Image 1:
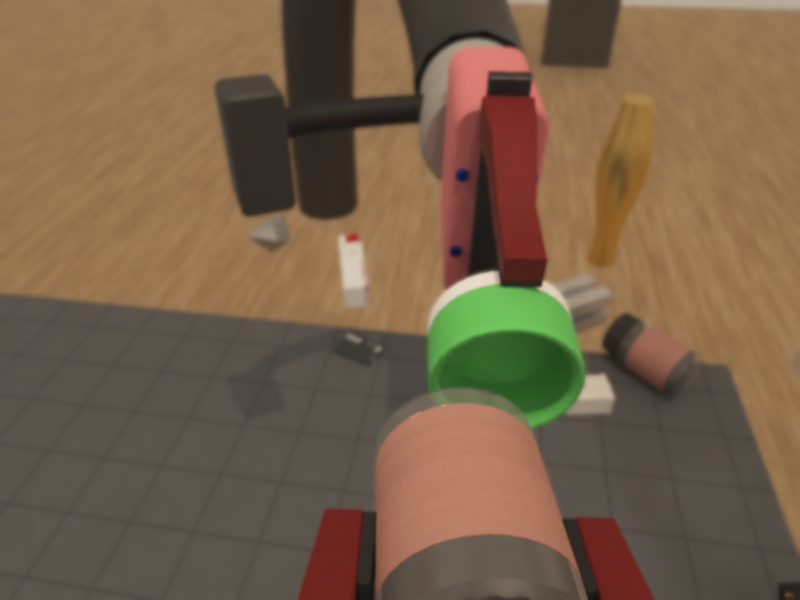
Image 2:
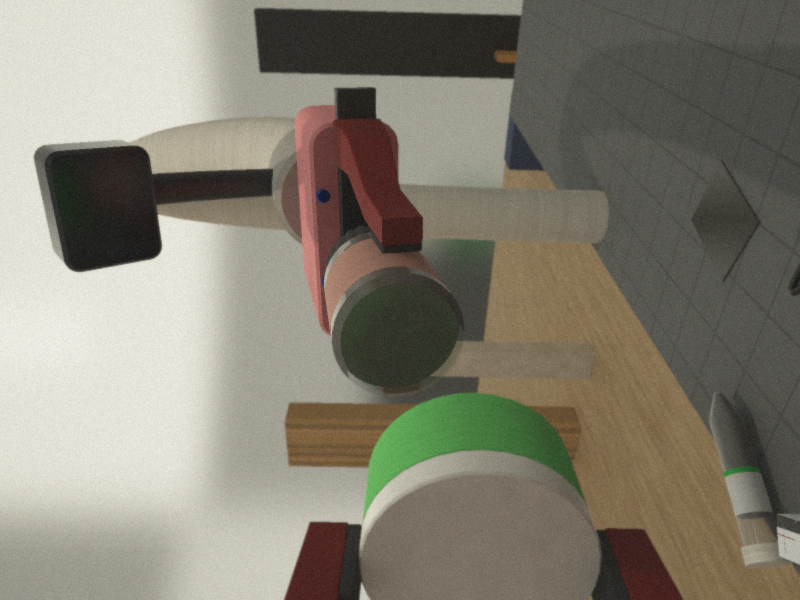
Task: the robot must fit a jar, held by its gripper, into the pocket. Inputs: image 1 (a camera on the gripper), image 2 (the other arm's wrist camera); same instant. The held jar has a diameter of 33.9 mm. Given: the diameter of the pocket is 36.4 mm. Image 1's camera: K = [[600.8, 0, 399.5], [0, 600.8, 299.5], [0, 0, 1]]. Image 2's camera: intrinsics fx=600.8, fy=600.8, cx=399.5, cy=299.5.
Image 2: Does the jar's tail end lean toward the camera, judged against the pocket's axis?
no
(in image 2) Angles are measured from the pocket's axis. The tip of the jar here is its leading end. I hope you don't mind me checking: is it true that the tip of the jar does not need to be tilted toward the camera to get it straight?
Yes
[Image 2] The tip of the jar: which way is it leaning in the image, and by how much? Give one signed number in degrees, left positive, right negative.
-11°
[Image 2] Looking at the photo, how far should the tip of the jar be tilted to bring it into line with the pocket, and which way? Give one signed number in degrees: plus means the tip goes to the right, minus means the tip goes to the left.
-11°
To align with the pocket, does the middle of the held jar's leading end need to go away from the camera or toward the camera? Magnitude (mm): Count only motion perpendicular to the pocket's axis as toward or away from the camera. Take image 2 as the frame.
17.2 mm away
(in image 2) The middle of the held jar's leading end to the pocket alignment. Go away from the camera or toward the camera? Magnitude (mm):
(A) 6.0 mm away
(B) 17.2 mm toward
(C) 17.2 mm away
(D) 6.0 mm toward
C
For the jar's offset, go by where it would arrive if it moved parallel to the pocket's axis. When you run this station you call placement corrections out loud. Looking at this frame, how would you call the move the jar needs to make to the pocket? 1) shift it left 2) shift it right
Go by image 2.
2
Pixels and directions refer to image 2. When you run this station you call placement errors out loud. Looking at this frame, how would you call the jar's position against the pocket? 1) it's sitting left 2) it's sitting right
1
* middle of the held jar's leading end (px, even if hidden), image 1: (453, 443)
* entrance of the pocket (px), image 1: (506, 385)
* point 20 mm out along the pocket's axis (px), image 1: (514, 446)
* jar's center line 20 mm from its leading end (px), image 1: (465, 517)
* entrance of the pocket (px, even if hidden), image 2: (468, 477)
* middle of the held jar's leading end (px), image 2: (400, 339)
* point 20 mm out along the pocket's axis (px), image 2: (462, 422)
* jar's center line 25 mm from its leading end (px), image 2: (386, 305)
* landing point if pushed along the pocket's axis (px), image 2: (396, 411)
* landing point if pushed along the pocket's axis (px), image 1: (449, 343)
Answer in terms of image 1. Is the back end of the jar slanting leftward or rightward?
It slants rightward.
